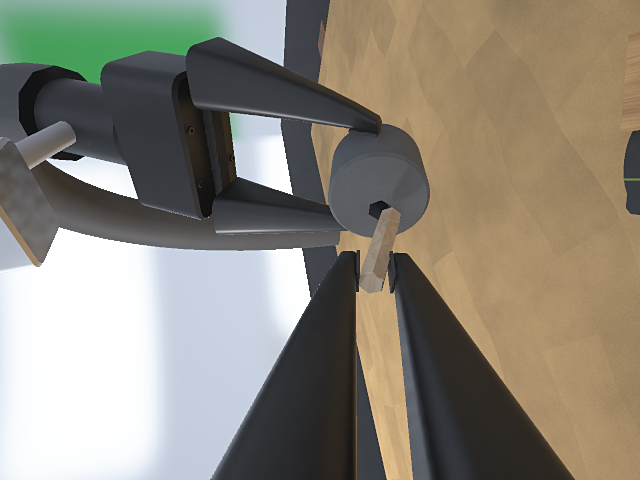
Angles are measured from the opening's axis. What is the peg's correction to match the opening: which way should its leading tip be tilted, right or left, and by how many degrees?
Left, 11 degrees
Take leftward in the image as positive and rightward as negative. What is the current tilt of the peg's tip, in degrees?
-11°
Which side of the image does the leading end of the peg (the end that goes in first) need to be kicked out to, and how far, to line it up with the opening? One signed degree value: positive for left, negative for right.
11°
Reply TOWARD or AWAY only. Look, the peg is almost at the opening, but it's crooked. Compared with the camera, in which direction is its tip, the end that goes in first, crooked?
AWAY
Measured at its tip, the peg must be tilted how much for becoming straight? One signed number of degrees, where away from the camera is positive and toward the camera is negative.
-9°
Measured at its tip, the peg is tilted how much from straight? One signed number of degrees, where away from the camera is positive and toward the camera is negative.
+9°
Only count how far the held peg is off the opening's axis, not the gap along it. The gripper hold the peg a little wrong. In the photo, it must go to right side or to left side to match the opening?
Left side
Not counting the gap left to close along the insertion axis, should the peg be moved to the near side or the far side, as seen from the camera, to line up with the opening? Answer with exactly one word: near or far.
near
